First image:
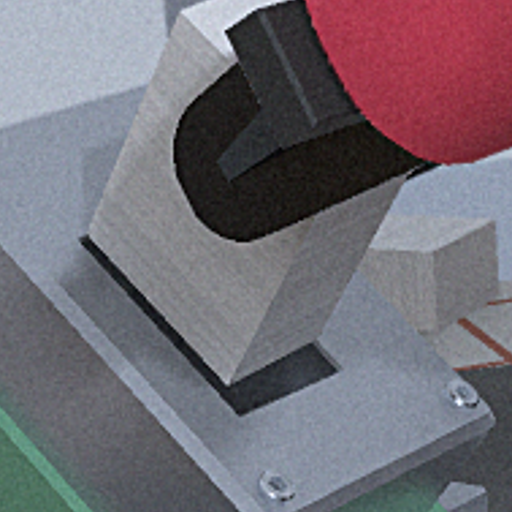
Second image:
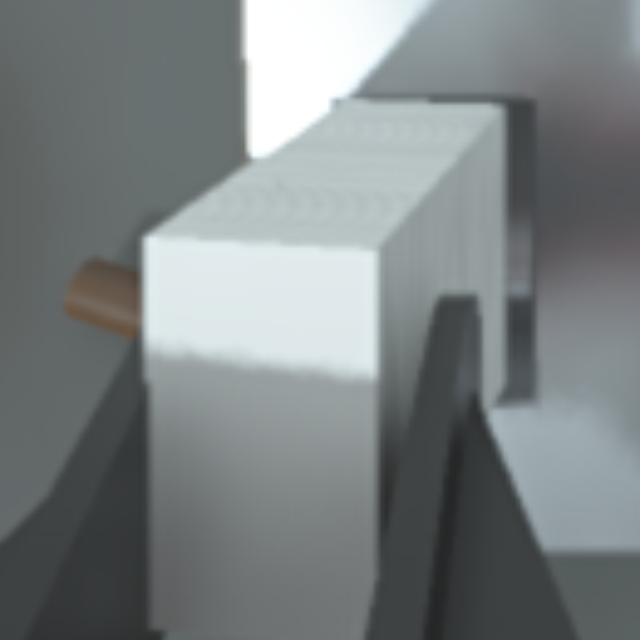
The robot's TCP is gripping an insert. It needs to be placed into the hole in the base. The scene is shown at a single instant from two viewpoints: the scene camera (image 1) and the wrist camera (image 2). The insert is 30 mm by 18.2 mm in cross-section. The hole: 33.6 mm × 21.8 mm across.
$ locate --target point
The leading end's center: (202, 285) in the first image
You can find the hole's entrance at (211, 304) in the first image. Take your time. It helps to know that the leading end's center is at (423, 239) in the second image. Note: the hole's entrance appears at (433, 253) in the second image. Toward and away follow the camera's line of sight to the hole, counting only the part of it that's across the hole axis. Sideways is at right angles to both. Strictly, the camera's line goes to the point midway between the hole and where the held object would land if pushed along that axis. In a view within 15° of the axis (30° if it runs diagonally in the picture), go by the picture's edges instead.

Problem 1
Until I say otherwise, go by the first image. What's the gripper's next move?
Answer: Tilt the insert's back end 3.5° to the right and 6.6° further from the camera, pivoting on its leading end. Shift the insert 2.4 mm to the right. Then guide it straight in.
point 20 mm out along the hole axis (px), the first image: (273, 201)
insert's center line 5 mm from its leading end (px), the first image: (214, 261)
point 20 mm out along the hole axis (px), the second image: (400, 336)
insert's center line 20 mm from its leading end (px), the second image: (359, 318)
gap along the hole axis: 1.8 mm
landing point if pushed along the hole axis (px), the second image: (425, 232)
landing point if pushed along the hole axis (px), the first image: (197, 294)
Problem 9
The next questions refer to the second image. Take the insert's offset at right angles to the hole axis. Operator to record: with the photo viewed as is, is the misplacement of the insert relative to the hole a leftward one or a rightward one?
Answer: Leftward
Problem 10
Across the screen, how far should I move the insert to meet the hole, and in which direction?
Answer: 1.7 mm to the right
